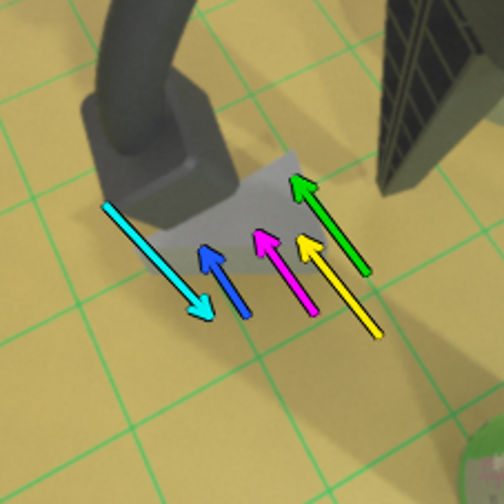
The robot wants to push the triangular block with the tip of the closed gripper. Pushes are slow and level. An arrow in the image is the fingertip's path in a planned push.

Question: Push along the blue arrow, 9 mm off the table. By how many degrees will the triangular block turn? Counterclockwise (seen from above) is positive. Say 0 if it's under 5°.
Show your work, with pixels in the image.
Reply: The push goes from (246, 315) to (203, 250).
In the image, it goes mostly up.
The center of mass is at (254, 229). Projected to the push's height, it's at (255, 236).
The push's line passes left of the center of mass.
Pushing up, left of the center of mass, turns it clockwise.
Answer: -33
